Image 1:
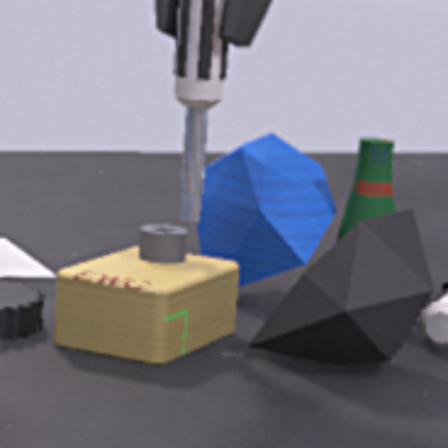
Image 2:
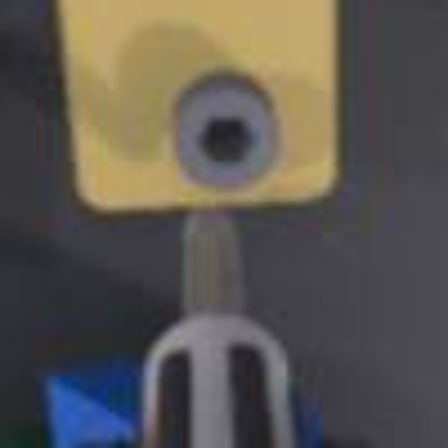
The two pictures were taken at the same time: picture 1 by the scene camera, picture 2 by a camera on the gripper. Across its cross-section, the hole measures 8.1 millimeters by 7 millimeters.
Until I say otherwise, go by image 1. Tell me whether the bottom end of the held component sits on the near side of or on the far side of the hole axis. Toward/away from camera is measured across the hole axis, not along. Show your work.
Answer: Image 1: leading end at [189, 221], hole at [164, 229]
Image 2: leading end at [208, 225], hole at [226, 141]
Let g be the gap along the axis, d the offset away from image 1's camera, and s the offset to the right in image 1
s ≈ 8.5 mm
In image 1 it looks 3.4 mm out along the axis: 0.98 g + 0.18 d = 3.4
In image 2 it looks 12.4 mm out along the axis: 0.35 g + 0.87 d + 0.36 s = 12.4
Solving: g = 1.6 mm, d = 10.1 mm
Answer: Far side
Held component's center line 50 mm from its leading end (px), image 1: [199, 77]
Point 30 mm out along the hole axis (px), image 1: [170, 142]
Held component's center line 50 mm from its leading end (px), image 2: [217, 407]
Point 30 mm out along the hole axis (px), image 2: [235, 225]
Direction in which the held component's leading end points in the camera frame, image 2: [0.00, -0.58, 0.81]
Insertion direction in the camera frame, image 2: [0.00, -0.58, 0.81]
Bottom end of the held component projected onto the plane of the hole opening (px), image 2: [208, 220]
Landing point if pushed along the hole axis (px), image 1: [189, 225]
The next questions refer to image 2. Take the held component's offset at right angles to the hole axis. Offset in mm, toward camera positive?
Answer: -12.7 mm
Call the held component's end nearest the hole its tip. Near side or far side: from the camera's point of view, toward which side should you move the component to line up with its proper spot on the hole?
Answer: Near side
